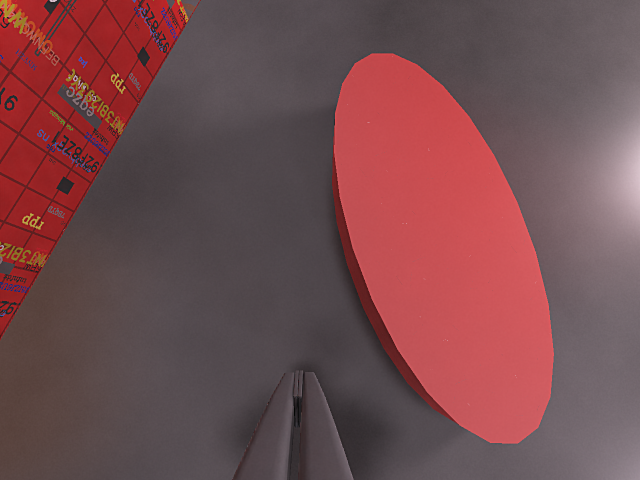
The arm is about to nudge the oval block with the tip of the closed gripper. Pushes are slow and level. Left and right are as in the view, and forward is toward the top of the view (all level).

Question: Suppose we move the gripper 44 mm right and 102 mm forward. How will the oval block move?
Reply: It slides, and turns clockwise by about 20° (seen from above).

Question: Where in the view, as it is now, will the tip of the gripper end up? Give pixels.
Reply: (392, 165)

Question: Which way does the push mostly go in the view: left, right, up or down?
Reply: up

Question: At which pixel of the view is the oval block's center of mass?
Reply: (424, 235)

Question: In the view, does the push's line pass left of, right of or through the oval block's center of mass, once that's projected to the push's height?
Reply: Left of it

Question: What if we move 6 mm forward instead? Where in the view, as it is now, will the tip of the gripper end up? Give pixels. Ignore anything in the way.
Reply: (300, 370)
